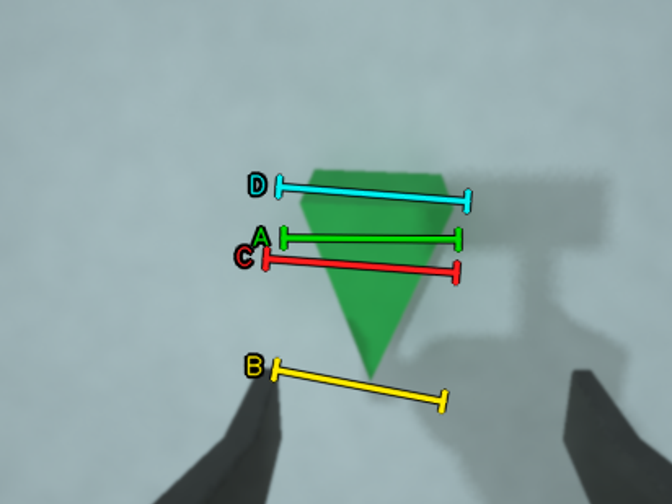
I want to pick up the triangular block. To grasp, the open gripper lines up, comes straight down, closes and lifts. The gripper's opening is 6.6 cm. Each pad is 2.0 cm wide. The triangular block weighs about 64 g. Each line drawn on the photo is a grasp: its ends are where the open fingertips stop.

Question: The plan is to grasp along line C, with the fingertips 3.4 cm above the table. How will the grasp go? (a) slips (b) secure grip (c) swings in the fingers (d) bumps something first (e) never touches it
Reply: b
